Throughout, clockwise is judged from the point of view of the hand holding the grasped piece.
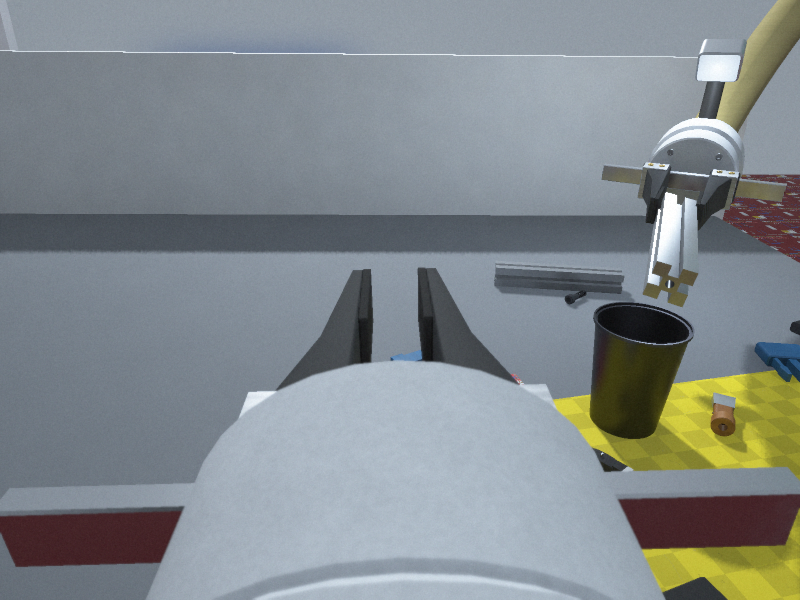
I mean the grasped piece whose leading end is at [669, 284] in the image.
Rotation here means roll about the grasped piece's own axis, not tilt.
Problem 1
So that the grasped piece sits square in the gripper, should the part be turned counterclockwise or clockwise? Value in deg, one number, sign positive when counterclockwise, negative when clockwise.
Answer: -10
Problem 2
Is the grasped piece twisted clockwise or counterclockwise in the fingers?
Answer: counterclockwise
